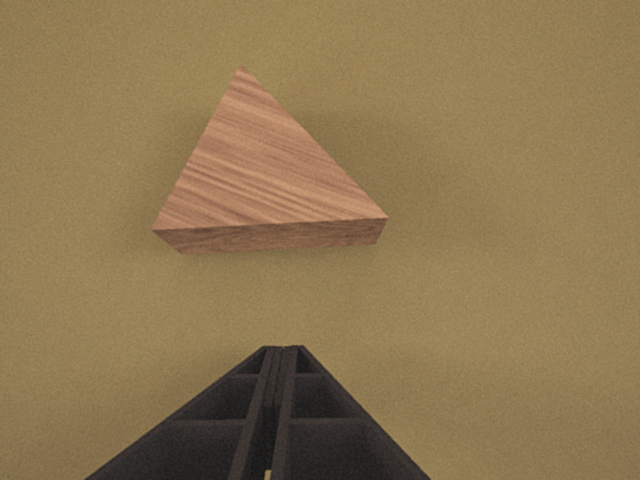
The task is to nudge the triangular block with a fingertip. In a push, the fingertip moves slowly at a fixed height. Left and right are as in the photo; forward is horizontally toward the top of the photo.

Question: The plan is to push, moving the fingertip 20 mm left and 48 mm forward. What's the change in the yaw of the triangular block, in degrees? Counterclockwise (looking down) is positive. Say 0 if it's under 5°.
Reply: -21

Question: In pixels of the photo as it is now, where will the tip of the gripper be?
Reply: (225, 215)

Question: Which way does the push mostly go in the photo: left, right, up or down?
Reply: up

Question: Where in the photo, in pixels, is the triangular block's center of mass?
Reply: (265, 186)

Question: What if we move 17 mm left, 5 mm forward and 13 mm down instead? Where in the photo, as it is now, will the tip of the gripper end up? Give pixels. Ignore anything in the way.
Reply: (233, 354)
